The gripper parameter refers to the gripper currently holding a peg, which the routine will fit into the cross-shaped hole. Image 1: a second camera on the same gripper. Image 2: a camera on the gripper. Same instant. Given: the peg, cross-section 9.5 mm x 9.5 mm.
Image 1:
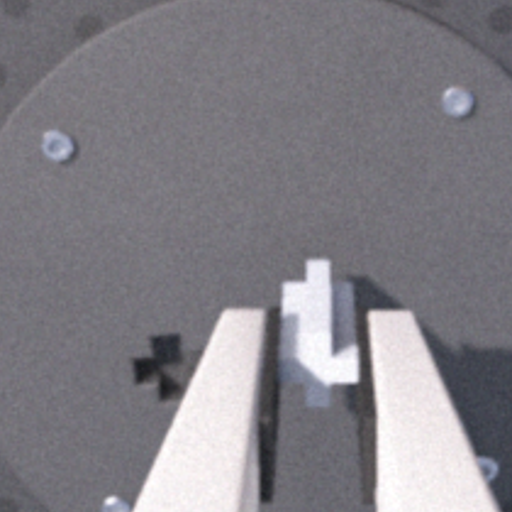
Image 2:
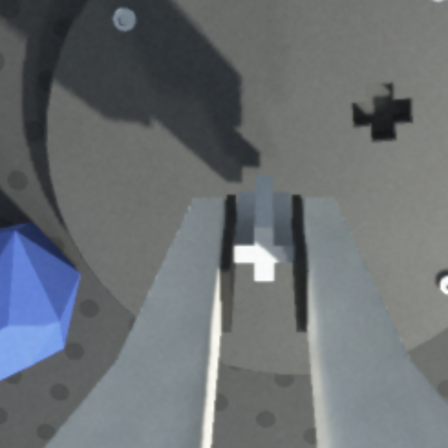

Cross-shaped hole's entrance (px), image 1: (170, 369)
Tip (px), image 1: (318, 293)
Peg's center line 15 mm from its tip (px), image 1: (318, 336)
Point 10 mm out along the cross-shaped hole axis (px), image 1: (165, 400)
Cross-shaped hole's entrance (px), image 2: (381, 112)
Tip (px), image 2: (263, 199)
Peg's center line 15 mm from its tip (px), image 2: (263, 230)
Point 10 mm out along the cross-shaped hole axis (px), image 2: (385, 128)
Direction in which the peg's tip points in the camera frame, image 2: [0.00, -0.34, 0.94]
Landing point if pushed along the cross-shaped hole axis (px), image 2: (266, 185)
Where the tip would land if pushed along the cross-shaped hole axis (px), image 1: (315, 273)

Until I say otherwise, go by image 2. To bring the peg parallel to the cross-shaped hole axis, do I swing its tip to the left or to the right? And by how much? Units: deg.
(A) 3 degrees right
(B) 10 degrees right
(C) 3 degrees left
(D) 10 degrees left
A

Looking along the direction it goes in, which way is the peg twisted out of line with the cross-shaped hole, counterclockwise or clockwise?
It's twisted 6° clockwise out of line.

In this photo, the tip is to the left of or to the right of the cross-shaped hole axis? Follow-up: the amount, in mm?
22.4 mm left

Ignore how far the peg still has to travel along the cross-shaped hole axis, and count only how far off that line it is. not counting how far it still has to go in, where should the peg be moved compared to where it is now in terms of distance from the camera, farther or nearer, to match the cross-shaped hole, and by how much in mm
nearer, 14.2 mm

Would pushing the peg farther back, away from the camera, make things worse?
Yes

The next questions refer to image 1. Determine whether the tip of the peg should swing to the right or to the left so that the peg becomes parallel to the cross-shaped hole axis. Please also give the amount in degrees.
3 degrees left
